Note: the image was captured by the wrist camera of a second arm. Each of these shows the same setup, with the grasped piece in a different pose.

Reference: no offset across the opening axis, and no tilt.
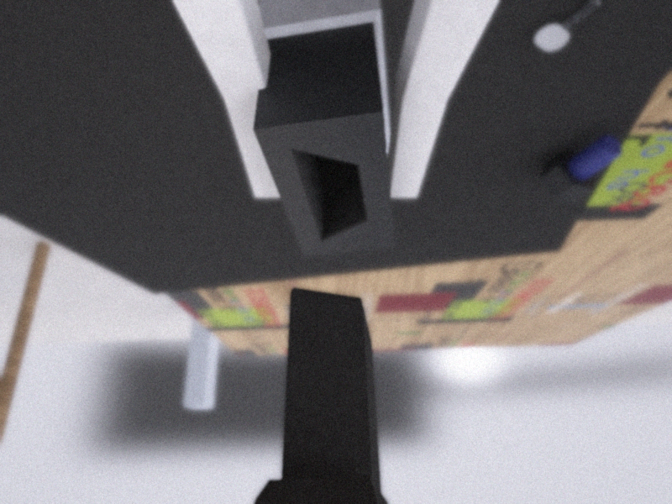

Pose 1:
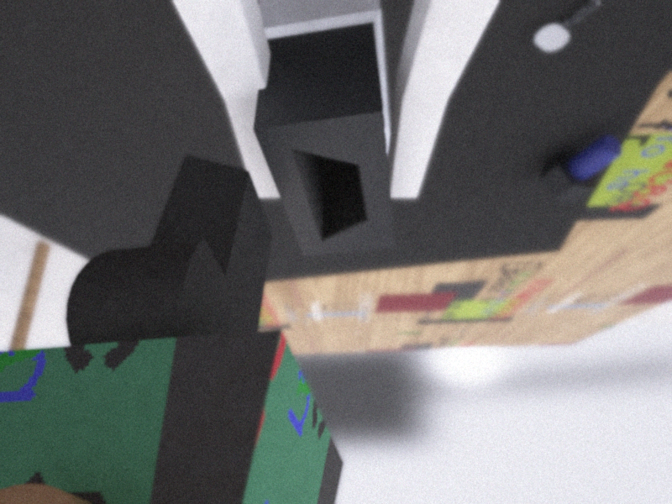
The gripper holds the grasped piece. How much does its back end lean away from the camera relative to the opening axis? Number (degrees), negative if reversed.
-7.6
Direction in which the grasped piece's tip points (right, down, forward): [0.01, -0.75, 0.66]
